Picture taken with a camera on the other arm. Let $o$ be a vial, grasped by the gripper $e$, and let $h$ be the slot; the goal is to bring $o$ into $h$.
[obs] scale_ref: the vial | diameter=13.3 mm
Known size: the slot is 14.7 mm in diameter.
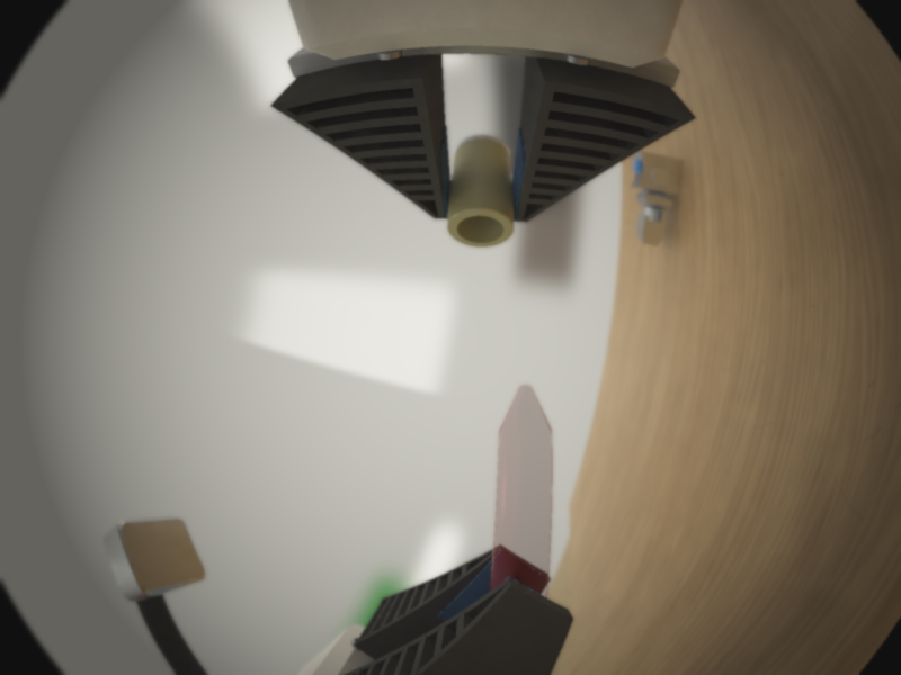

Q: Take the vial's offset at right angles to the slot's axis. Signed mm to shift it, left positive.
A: 13 mm
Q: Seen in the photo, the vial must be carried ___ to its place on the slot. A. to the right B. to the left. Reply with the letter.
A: B
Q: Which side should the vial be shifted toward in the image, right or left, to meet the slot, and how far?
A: Left, 13 mm
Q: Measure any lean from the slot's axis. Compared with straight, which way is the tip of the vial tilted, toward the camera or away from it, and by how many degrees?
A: Away from the camera, 12°
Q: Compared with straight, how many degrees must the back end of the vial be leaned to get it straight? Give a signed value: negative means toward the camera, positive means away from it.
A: +12°
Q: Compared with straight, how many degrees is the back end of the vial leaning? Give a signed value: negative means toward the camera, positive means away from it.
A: -12°
